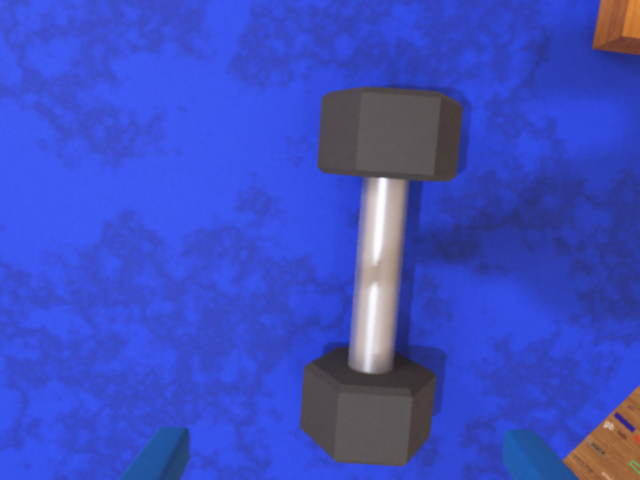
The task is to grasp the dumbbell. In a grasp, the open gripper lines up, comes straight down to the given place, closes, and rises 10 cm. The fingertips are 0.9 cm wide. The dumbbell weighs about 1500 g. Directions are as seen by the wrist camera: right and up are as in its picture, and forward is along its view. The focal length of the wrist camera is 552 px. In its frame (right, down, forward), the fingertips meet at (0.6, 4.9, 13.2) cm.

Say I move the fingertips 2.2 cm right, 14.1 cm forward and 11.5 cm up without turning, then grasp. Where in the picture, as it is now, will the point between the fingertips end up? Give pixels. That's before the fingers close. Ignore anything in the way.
(377, 107)

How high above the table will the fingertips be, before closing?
3.4 cm

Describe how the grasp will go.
A finger hits the dumbbell on the way in.
